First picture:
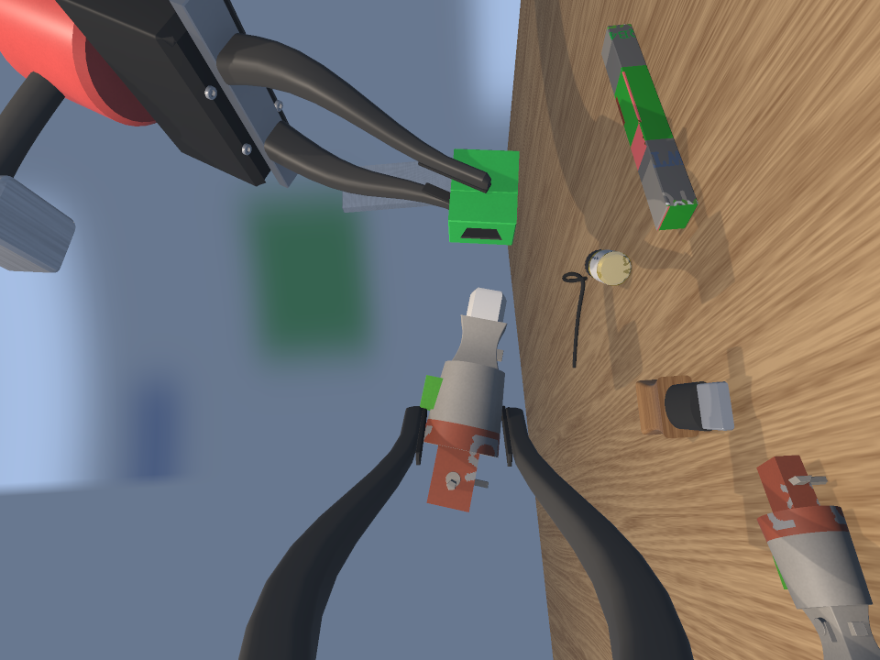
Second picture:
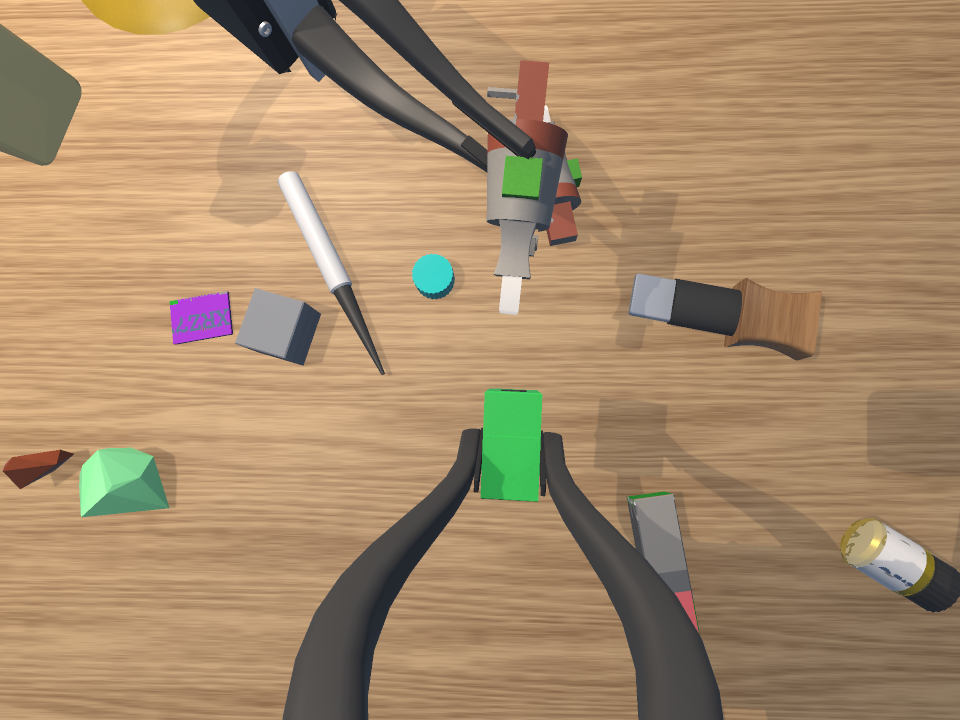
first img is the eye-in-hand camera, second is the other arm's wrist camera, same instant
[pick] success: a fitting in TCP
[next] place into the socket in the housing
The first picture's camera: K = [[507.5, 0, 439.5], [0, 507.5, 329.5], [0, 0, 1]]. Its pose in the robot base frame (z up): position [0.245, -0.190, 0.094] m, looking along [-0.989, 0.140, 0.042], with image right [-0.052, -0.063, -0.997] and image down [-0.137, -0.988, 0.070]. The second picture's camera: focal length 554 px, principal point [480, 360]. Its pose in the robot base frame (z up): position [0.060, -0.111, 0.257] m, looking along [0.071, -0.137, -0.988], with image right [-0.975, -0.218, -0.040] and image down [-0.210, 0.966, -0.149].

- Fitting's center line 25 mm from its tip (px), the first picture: [476, 359]
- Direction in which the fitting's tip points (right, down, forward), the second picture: [-0.10, 0.99, 0.12]
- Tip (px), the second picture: [508, 313]
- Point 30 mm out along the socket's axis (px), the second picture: [517, 294]
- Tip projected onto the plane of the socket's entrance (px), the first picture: [492, 231]
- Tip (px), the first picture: [489, 291]
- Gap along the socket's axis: 24.4 mm

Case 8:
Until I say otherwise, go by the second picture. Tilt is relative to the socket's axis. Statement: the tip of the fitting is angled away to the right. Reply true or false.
false

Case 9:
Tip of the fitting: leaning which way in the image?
Left

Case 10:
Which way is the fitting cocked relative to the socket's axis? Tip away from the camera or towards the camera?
Away

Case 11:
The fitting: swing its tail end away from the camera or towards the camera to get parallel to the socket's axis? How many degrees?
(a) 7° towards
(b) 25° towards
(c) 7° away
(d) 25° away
c
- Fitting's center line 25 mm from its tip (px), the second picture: [516, 234]
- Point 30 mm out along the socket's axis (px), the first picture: [476, 308]
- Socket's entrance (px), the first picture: [481, 233]
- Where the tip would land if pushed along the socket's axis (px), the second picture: [505, 389]
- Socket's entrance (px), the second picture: [513, 390]

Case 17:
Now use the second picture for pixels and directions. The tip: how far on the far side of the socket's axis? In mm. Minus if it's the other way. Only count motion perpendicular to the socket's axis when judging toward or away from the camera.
+4.2

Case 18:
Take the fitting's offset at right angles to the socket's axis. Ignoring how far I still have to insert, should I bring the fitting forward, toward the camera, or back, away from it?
I should bring it forward.

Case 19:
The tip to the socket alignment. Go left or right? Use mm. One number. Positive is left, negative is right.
-2.5

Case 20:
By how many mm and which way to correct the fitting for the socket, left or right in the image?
2.5 mm right
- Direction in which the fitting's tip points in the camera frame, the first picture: [0.20, -0.95, 0.22]
